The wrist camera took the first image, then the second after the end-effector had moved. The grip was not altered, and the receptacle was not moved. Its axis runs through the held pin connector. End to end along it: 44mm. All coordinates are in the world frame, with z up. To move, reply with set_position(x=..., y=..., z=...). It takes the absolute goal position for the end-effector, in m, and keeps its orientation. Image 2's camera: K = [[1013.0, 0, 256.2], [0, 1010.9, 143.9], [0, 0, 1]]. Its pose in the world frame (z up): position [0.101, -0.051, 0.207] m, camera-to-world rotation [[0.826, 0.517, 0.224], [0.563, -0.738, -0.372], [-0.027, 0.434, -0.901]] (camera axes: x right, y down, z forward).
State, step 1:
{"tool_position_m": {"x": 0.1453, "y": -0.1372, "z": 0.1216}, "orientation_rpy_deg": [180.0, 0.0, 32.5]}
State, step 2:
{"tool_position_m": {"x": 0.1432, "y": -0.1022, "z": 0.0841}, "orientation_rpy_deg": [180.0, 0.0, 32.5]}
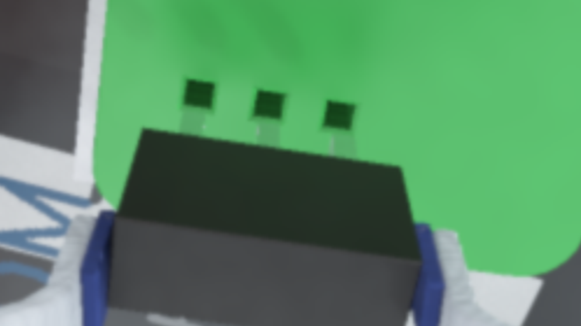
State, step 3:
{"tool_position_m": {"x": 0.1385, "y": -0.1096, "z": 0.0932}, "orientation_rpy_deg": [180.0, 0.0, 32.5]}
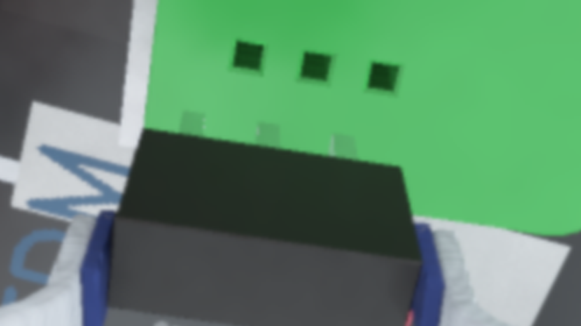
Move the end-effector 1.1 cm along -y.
set_position(x=0.1385, y=-0.1206, z=0.0932)
